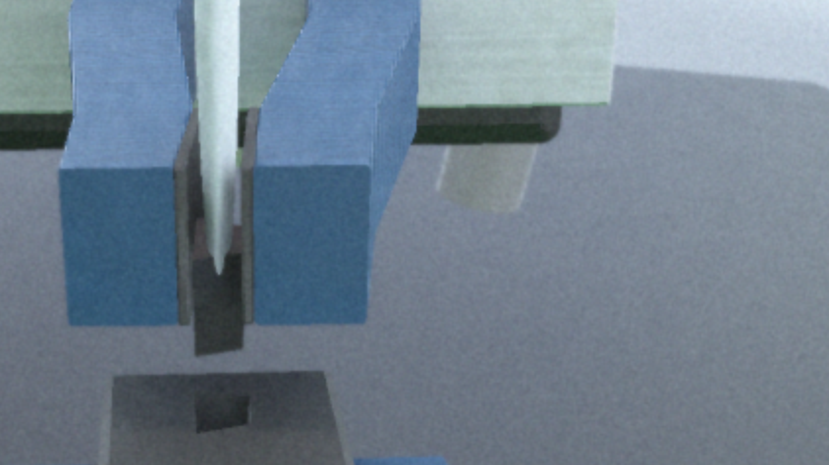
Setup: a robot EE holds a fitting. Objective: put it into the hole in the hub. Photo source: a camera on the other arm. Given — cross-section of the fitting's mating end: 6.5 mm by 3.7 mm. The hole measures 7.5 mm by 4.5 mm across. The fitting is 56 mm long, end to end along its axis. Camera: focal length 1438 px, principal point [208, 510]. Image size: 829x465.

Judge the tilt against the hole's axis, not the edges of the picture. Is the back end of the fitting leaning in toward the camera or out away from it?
toward
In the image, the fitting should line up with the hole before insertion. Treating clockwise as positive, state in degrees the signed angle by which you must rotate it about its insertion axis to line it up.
-5°
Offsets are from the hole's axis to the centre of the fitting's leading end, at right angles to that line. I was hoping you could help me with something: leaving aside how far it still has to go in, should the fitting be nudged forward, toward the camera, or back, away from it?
forward
